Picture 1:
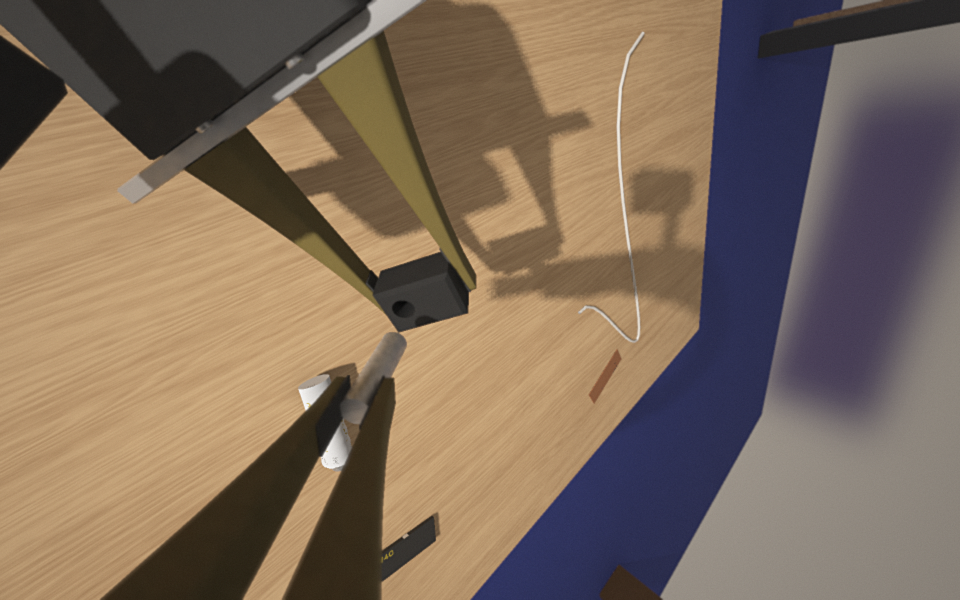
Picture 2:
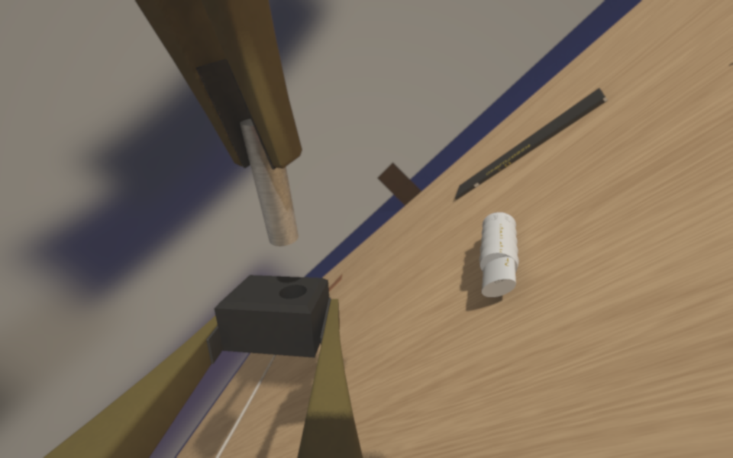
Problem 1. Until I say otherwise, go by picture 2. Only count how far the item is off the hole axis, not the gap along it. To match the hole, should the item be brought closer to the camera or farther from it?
Farther
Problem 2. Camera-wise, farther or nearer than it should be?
Nearer
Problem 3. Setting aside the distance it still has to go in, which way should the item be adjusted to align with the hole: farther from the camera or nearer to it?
Farther
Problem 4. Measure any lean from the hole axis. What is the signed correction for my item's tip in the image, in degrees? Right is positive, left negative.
-4°
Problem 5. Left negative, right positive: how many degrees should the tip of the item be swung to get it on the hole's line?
-4°
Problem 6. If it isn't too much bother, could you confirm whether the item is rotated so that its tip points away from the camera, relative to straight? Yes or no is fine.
Yes
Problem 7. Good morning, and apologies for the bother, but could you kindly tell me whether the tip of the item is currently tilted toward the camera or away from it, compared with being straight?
Away
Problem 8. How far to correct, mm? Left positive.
-1.0 mm
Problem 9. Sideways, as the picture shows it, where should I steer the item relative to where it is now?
Further right
